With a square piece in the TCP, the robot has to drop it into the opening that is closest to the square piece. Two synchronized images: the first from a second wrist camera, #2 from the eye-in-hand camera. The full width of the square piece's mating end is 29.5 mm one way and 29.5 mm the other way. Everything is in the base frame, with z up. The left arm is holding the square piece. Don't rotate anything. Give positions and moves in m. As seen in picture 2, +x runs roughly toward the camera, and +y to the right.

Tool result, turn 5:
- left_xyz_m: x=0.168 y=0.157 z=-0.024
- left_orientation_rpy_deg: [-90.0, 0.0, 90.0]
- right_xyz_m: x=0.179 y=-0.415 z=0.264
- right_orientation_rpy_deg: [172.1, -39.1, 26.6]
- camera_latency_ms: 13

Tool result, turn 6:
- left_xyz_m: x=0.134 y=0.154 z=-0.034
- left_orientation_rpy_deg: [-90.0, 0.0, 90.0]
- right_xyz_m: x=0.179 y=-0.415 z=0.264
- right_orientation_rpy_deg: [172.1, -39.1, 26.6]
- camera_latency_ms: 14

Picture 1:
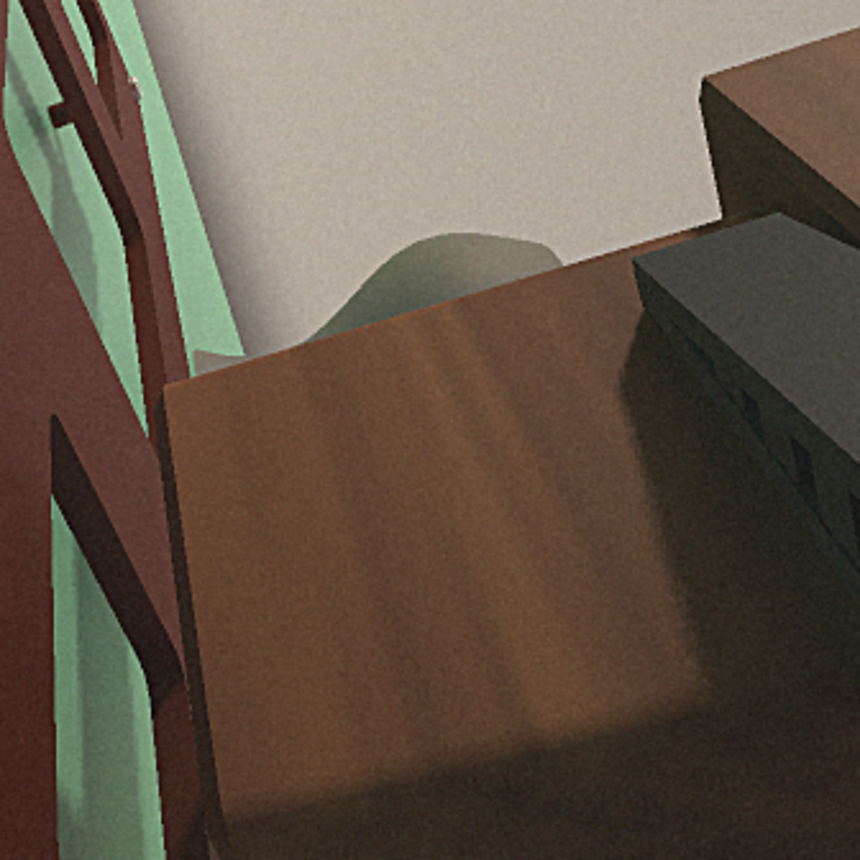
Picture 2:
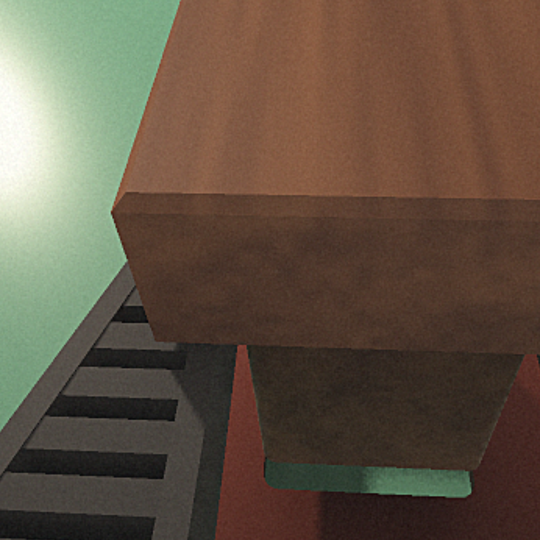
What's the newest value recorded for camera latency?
14 ms

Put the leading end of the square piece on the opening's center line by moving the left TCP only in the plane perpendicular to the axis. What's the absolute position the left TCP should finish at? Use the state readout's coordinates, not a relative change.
x=0.134 y=0.154 z=-0.034

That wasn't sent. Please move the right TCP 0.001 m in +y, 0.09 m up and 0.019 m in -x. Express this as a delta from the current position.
x=-0.019 y=0.001 z=0.090
